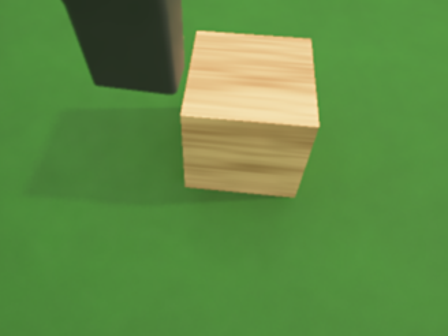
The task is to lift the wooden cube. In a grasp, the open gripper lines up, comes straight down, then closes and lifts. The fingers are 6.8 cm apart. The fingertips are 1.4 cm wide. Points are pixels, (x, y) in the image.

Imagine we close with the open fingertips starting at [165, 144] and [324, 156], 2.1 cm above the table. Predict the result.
It's held firmly, and lifts cleanly.
